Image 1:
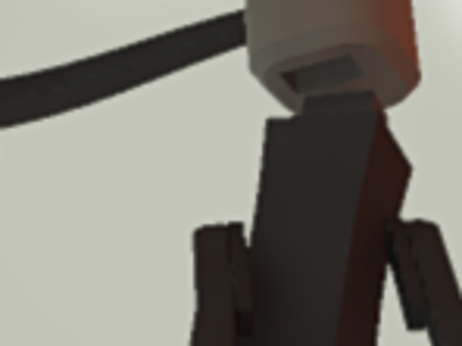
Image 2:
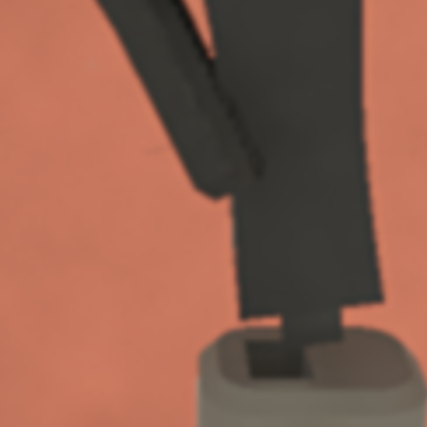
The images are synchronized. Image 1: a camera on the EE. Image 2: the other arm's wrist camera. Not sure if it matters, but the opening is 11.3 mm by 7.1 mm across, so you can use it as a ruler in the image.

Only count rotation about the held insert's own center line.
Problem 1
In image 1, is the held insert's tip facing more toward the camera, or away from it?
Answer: away
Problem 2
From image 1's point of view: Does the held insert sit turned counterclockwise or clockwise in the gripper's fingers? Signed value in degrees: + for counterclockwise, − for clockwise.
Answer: 27
